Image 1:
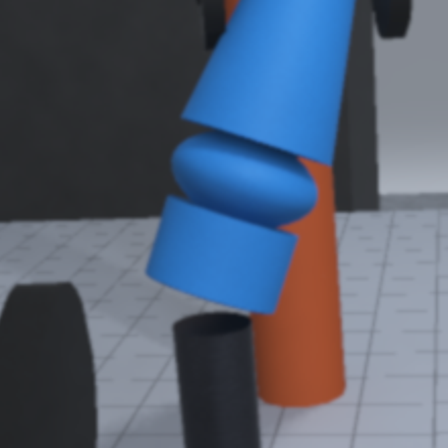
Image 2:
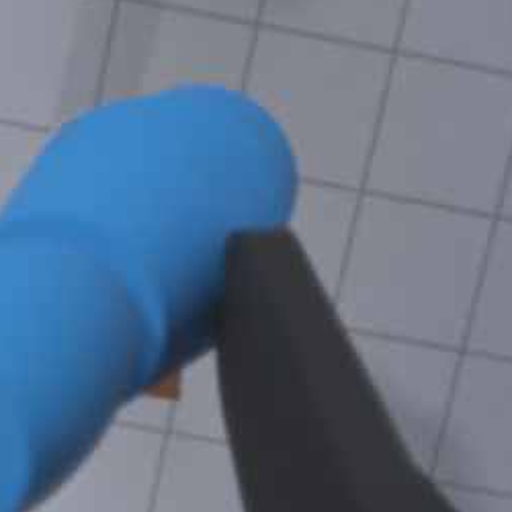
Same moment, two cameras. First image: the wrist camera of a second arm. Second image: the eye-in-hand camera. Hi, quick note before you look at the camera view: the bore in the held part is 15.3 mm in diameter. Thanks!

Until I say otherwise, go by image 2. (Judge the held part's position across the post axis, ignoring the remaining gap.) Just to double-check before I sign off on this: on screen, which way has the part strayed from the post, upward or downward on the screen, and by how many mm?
Downward, 2.8 mm

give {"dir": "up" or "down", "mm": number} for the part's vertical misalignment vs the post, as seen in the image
{"dir": "down", "mm": 2.8}

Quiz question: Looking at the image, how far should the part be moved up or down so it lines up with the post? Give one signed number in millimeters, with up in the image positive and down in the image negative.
+2.8 mm

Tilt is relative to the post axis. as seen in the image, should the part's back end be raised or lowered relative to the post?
it should be raised.

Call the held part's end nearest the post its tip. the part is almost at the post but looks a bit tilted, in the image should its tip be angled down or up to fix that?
its tip should be angled down.

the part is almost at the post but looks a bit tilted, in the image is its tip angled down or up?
its tip is angled up.

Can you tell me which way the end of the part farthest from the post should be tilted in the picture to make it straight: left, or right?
Right

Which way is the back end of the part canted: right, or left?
It's canted left.
